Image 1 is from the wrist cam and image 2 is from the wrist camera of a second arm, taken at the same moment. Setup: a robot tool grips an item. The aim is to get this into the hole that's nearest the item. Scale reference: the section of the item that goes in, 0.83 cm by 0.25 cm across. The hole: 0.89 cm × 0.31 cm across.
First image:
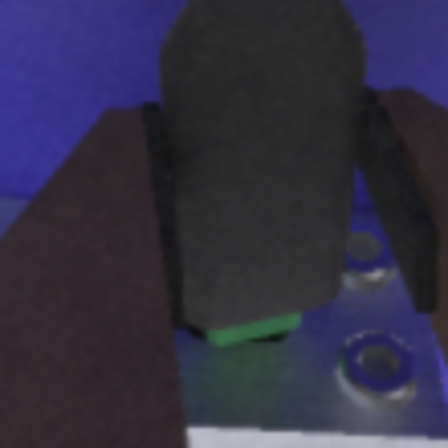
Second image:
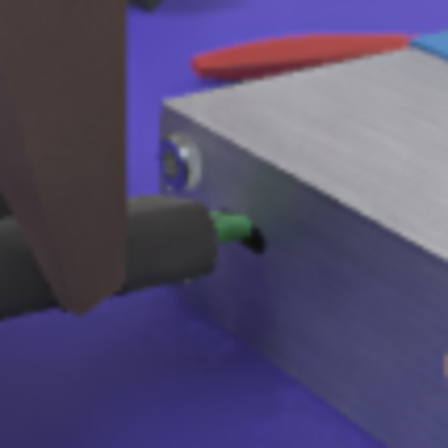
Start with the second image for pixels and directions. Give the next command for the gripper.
Swing the item's rear end 3° down in the image and 6° farther from the camera, pivoting on its tip. Turn it 15° clockwise, as seen from its rear end. Shift the item 1.1 mm down in the image and 0.8 mm closer to the camera. Then slide it straight in.
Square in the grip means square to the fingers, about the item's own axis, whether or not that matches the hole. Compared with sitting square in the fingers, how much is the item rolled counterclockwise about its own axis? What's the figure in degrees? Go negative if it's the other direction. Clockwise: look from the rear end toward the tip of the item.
+10
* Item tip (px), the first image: x=253, y=326
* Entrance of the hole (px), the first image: x=236, y=326
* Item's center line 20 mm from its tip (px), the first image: x=258, y=181
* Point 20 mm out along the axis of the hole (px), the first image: x=256, y=163
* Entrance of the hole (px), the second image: x=241, y=231
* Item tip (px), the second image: x=228, y=224
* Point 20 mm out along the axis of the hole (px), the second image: x=85, y=273
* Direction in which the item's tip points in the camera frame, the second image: [0.83, -0.12, 0.54]
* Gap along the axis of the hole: 0.8 mm
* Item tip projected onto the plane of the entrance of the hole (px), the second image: x=234, y=222
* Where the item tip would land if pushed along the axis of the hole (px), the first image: x=252, y=332
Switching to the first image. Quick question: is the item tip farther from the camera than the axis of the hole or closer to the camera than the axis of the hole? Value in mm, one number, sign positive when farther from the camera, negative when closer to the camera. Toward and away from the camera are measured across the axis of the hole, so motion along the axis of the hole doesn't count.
-0.4
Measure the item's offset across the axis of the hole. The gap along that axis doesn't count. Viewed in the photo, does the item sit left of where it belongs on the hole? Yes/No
No
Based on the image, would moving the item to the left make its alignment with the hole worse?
No
